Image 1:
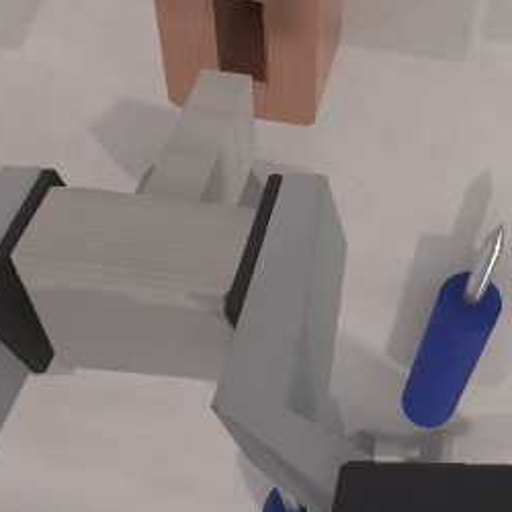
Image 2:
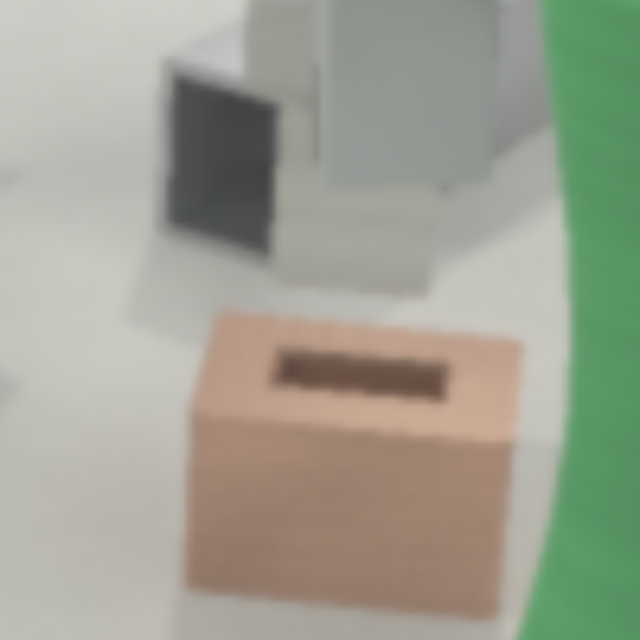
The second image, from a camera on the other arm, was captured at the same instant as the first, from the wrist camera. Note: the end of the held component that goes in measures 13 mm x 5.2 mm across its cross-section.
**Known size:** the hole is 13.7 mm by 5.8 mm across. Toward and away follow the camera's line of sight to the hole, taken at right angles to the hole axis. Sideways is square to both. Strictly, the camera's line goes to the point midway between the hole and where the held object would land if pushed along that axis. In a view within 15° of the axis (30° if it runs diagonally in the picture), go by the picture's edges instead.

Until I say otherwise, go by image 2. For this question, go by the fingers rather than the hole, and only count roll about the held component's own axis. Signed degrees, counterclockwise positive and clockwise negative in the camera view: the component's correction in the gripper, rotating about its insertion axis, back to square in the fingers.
10°
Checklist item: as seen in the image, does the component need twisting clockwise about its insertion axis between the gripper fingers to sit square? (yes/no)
No
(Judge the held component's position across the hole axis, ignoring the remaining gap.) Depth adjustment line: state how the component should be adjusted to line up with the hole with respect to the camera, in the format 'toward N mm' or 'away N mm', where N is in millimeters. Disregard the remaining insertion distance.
away 2.0 mm
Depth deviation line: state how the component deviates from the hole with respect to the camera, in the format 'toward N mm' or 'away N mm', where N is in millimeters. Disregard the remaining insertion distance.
toward 2.0 mm
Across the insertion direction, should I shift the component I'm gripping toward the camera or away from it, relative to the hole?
I should shift it away from the camera.
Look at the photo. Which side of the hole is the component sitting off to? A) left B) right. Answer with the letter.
A
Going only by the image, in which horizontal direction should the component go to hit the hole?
Rightward
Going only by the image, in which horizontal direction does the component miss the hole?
Leftward
